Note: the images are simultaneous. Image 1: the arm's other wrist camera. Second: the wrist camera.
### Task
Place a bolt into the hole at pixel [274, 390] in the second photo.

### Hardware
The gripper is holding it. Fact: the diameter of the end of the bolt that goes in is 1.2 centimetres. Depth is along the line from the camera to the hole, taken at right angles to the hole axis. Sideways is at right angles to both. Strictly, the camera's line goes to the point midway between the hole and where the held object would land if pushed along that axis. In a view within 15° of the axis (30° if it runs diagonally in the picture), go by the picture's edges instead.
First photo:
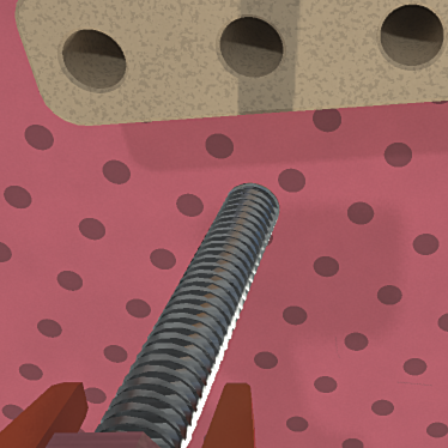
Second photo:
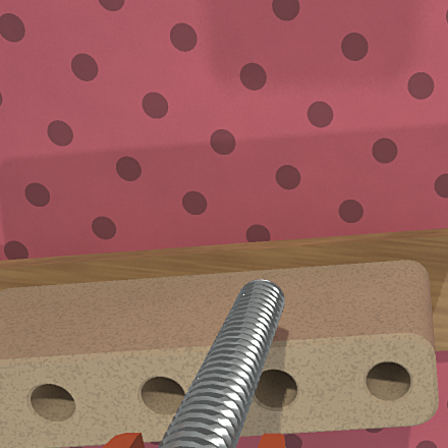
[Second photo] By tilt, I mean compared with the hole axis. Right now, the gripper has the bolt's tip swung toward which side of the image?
Left
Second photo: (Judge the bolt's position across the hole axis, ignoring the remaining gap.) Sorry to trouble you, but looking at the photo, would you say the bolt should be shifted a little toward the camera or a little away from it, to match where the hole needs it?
away
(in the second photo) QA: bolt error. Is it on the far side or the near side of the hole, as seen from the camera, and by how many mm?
Near side, 29.6 mm
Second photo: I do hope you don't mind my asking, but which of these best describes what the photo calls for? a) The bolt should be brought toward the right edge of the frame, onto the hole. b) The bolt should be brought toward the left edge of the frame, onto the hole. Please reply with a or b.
a
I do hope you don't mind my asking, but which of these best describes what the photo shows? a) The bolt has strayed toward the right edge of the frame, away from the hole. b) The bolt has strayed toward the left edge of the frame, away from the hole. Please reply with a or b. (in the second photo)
b
